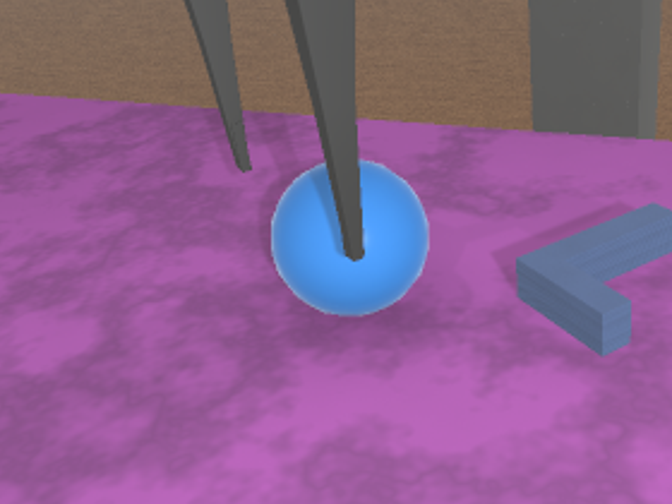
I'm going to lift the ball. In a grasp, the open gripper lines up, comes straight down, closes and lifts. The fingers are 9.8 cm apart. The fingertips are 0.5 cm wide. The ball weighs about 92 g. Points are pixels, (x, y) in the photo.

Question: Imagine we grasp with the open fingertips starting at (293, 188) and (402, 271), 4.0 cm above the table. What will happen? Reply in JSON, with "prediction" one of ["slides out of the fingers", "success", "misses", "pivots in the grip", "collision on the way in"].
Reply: {"prediction": "success"}
